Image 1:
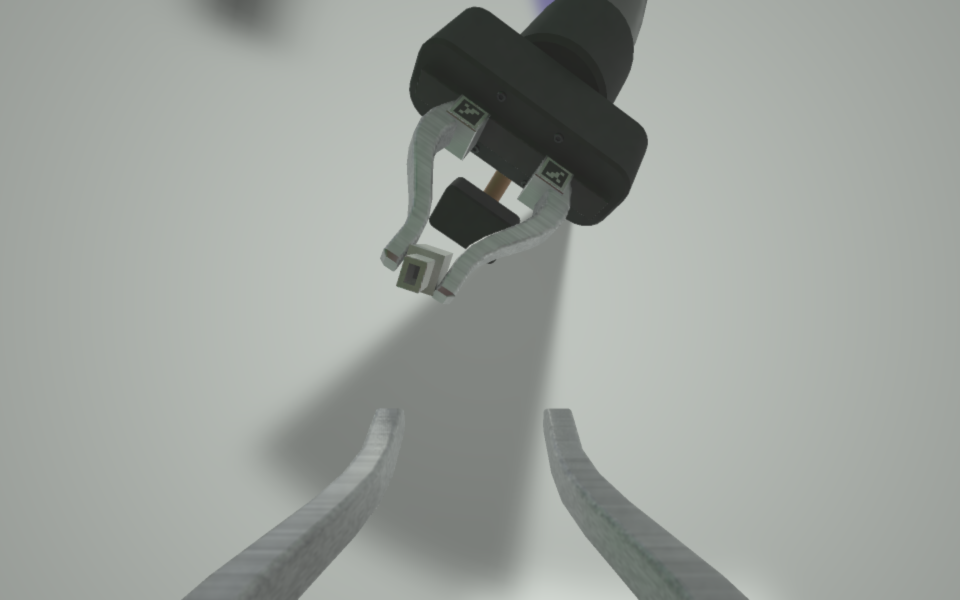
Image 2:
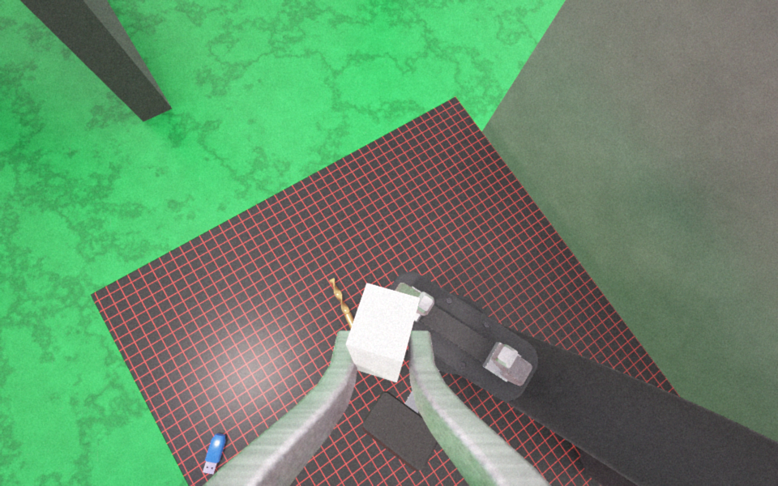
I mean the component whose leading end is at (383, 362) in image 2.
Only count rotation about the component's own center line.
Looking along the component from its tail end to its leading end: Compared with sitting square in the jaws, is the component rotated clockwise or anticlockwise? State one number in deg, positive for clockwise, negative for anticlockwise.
16
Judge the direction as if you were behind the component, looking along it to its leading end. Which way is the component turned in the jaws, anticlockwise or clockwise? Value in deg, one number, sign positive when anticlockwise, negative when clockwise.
-16
